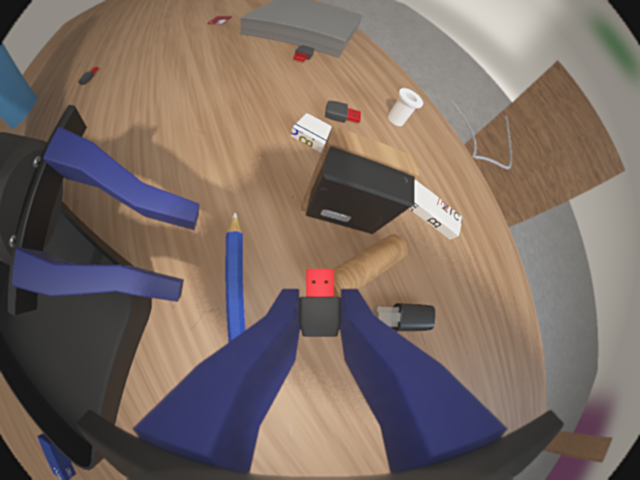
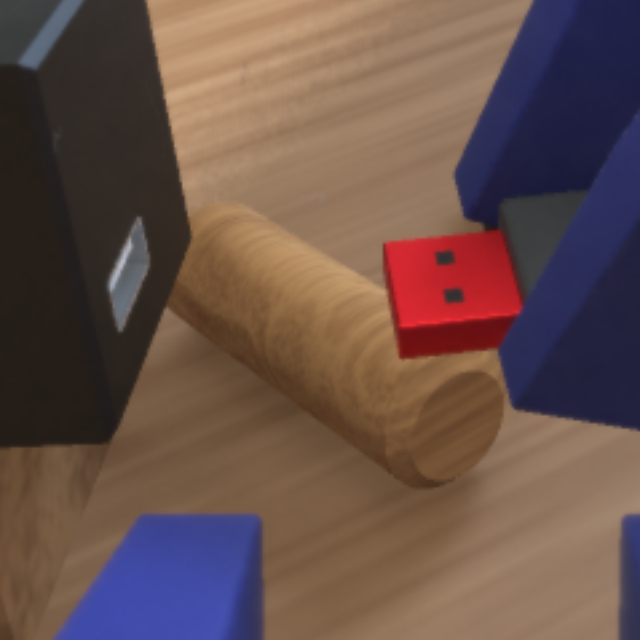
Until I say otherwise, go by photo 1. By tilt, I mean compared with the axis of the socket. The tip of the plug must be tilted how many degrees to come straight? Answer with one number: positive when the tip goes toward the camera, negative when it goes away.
-5.8°
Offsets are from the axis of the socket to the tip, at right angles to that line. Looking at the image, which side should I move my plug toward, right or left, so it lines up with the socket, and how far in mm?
Right, 3 mm
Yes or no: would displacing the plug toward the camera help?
Yes
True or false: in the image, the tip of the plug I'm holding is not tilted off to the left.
False
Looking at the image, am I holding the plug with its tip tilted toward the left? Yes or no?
Yes
